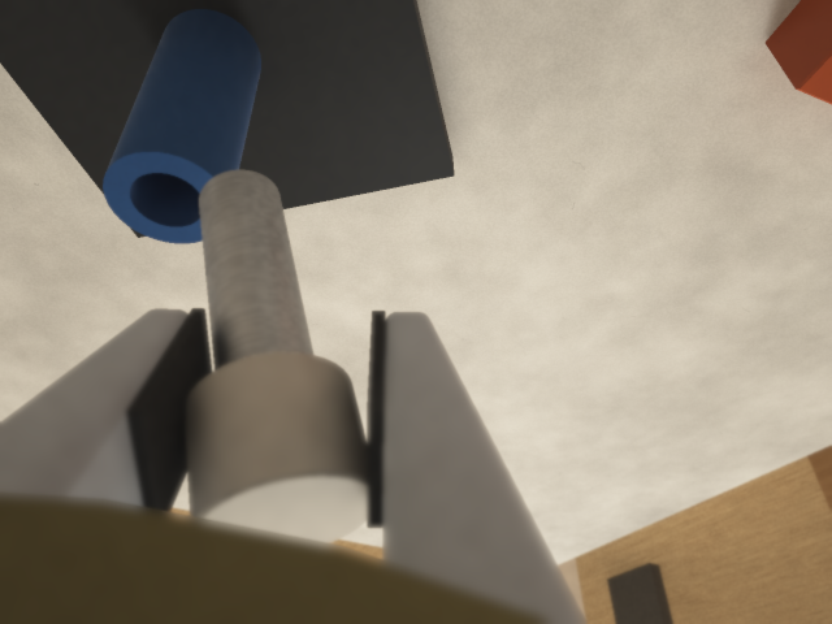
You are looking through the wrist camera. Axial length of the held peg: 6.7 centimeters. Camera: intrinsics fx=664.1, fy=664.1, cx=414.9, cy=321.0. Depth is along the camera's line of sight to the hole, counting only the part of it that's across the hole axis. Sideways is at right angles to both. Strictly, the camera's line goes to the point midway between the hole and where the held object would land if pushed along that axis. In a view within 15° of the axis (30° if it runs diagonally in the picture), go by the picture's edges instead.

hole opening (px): (167, 201)
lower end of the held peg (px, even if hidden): (239, 195)
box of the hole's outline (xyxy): [129, 173, 204, 226]
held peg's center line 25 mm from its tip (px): (253, 289)
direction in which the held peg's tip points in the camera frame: [-0.26, -0.76, 0.60]
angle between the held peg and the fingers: 29°
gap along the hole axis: 11 mm
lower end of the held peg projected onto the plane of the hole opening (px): (247, 158)
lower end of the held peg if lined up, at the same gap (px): (155, 238)
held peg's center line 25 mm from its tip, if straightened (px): (218, 293)
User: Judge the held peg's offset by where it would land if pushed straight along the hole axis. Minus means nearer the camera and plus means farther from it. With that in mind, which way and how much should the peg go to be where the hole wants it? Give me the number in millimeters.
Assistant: +18 mm
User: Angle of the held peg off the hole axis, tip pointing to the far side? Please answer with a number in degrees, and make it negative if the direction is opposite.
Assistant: 6
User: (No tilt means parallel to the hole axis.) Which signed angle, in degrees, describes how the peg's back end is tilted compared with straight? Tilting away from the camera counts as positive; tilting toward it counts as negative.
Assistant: -6°
